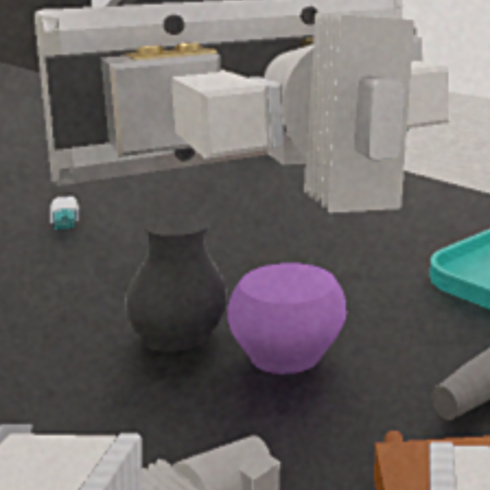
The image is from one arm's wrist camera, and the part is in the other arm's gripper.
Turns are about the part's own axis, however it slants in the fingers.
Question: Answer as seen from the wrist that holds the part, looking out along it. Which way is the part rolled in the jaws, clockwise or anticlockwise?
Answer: anticlockwise
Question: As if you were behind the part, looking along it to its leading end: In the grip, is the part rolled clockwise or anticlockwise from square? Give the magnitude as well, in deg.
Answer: anticlockwise, 7 degrees
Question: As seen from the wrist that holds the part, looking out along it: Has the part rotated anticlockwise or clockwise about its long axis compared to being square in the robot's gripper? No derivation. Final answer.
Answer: anticlockwise
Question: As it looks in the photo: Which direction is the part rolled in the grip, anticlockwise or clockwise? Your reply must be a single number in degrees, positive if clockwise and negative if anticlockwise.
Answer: 7
